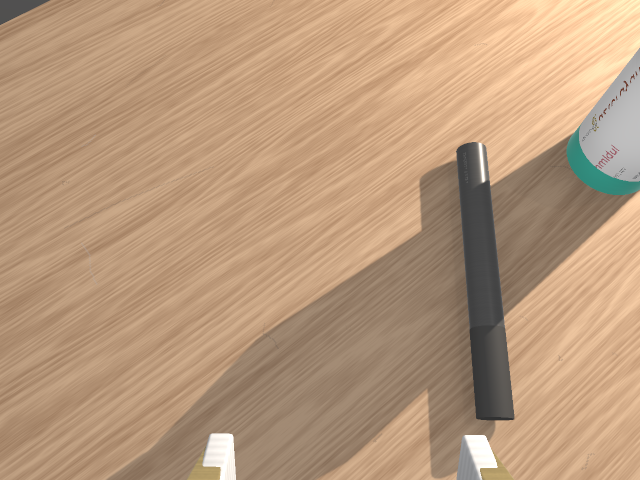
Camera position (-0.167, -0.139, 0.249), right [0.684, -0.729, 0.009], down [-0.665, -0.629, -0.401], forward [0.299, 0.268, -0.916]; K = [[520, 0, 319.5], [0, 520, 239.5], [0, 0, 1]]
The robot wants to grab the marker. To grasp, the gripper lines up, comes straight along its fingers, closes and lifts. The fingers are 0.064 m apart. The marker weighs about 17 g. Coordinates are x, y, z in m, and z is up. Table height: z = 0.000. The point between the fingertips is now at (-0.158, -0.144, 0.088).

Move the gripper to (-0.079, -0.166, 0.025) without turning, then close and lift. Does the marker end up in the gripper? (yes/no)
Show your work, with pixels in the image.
Open fingertips: (426, 353) and (574, 354)
Their height above the table: 0.025 m
Way in: clear.
Between the pads: nothing. They close 0.005 m to the side of it.
Answer: no

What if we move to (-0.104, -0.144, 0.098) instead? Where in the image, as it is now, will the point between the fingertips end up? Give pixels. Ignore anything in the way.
(469, 313)

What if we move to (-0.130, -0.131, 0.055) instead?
(368, 373)
